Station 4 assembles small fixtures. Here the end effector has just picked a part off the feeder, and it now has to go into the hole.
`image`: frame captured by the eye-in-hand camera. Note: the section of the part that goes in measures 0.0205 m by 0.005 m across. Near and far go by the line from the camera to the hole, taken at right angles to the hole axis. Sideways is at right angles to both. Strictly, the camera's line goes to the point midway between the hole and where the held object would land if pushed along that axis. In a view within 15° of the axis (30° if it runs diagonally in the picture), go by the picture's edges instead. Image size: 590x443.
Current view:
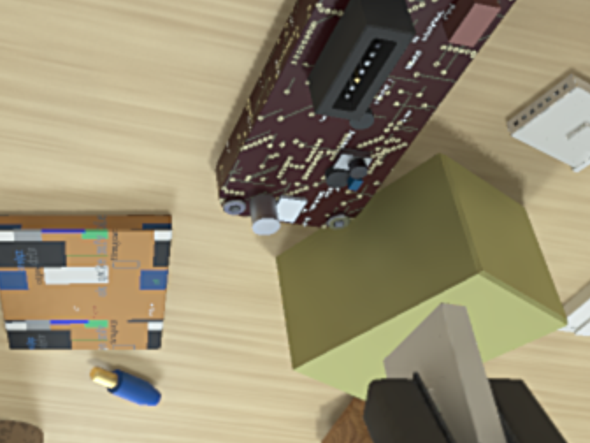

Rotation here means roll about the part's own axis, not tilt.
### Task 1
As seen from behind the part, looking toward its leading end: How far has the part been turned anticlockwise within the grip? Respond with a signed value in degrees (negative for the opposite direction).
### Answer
-13

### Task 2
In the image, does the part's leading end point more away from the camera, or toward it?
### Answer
away

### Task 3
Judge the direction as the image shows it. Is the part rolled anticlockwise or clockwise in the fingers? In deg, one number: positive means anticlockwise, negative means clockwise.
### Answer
-13
